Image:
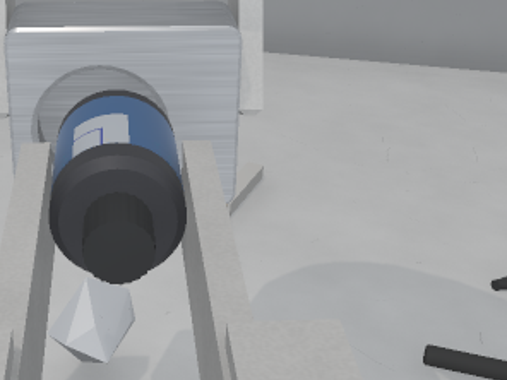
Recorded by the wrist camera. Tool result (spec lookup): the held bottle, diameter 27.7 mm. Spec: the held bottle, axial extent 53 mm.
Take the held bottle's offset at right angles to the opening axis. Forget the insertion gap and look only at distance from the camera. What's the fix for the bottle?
Move it away from the camera.
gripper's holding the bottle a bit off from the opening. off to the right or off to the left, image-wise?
to the right
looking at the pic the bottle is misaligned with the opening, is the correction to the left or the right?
to the left
